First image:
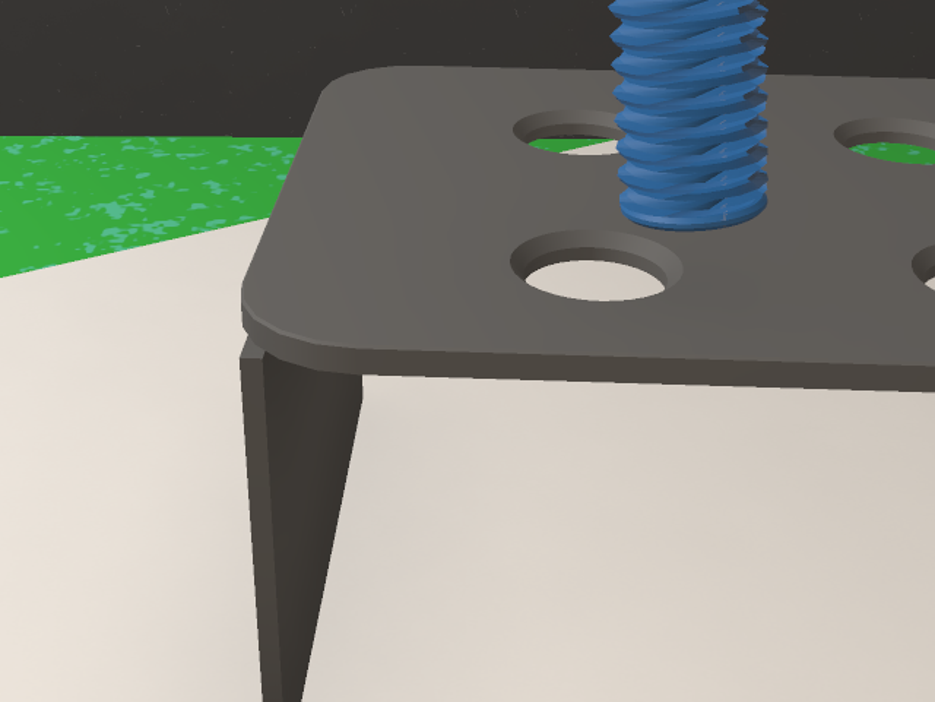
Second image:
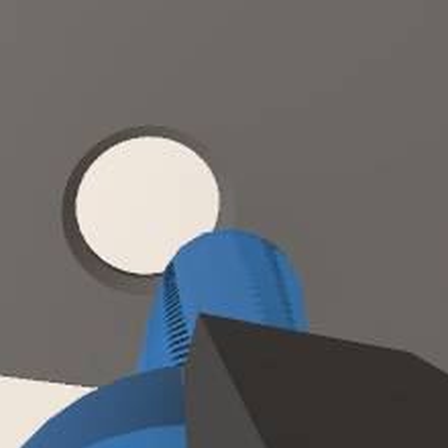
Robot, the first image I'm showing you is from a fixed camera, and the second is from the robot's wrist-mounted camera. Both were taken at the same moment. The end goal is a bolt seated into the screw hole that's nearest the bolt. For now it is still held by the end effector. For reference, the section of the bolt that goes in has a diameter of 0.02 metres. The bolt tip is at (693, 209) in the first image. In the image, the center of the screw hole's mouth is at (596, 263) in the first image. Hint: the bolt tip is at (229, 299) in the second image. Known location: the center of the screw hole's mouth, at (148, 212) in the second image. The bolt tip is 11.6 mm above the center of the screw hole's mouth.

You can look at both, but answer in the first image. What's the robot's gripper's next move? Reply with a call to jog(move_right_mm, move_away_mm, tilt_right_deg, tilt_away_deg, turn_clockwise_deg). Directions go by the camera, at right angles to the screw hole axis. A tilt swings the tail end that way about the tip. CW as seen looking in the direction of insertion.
jog(-12.6, 6.3, 7, -3, 0)
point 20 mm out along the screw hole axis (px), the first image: (604, 127)
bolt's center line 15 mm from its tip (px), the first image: (690, 97)
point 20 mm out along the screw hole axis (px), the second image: (154, 252)
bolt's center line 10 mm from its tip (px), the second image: (227, 315)
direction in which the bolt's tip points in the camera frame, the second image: [0.14, -0.33, 0.93]
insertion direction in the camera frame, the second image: [0.05, -0.41, 0.91]
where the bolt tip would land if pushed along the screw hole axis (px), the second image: (222, 274)
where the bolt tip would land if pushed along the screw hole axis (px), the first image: (685, 288)
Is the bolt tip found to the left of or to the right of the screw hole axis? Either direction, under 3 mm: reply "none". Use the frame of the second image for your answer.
right
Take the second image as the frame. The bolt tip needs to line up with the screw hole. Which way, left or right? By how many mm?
8.4 mm left
